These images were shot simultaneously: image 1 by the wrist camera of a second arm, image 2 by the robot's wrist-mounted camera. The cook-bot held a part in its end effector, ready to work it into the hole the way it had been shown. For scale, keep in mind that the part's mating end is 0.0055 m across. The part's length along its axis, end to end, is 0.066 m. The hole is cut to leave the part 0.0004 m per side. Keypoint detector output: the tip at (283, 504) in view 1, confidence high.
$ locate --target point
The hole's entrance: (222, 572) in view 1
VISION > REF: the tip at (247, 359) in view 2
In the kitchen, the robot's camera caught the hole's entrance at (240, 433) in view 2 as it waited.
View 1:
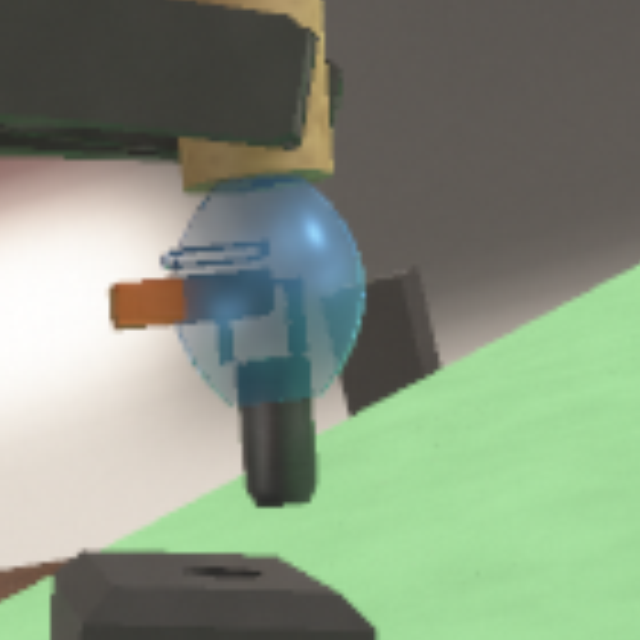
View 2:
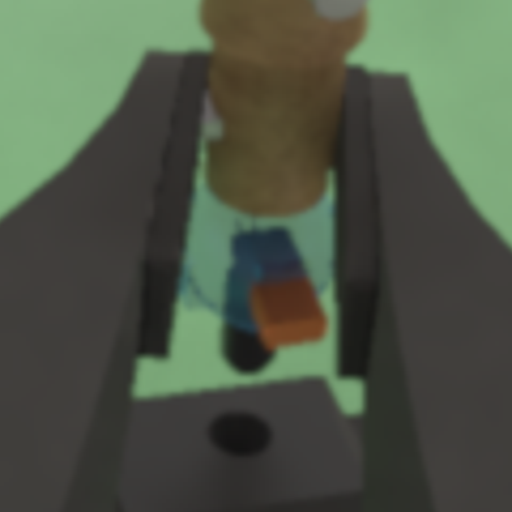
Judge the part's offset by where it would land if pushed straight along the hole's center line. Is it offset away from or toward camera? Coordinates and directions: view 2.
Away
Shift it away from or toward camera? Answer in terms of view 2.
Toward
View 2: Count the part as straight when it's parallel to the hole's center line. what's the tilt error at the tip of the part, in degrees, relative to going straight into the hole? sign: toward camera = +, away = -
-8.2°
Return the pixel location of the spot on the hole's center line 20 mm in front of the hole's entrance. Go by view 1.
(237, 302)
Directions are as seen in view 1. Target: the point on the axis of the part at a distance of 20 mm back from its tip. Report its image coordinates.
(261, 229)
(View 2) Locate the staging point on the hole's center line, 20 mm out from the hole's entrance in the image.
(257, 261)
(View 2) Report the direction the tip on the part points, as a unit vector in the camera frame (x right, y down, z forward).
[-0.04, 0.77, 0.64]
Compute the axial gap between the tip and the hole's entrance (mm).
5 mm
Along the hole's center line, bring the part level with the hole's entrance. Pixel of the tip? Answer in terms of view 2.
(242, 403)
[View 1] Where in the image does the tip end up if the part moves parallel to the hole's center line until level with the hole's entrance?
(278, 576)
